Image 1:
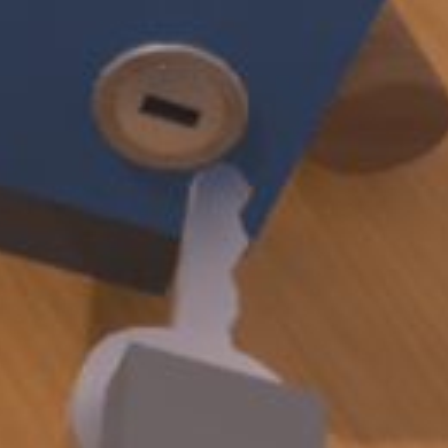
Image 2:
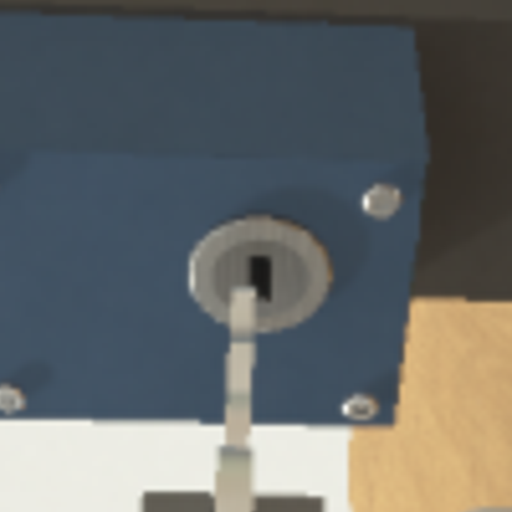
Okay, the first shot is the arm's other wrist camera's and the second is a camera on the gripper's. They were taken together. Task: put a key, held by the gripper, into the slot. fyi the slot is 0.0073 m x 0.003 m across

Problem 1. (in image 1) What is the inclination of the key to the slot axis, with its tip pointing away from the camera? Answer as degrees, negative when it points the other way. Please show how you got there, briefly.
If it were straight, the key would be seen about 40° from end-on
It's seen about 38° from end-on
Its tail end leans 40 - 38 = 2° nearer to the camera, so its tip points further from the camera
Answer: 2
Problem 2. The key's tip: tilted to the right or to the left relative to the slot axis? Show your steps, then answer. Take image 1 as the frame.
Tip at [224, 173]
20 mm back along its center line: [210, 288]
If it were straight, that would be at [223, 293]
The difference has a component of 13.2 px to the left
At about 9.27 px/mm, that's 13.2 / 9.27 = 1.4 mm
Its tail end leans asin(1.4 / 20) = 4° that way, so its tip points to the right
Answer: right
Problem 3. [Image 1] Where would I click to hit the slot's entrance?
[170, 111]
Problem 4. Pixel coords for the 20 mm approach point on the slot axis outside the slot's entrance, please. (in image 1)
[164, 221]
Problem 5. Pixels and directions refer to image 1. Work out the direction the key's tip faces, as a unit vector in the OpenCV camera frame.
[0.06, -0.71, 0.70]
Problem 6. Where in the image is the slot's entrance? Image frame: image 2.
[260, 278]
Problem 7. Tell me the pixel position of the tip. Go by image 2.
[243, 293]
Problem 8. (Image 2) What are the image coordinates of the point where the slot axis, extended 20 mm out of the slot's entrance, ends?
[258, 380]
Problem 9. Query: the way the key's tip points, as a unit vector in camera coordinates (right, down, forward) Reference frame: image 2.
[0.00, -0.79, 0.61]
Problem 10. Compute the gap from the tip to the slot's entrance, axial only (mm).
11.1 mm
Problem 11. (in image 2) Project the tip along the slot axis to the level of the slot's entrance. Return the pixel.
[245, 239]
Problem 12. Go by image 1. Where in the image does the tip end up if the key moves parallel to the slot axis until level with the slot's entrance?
[225, 114]
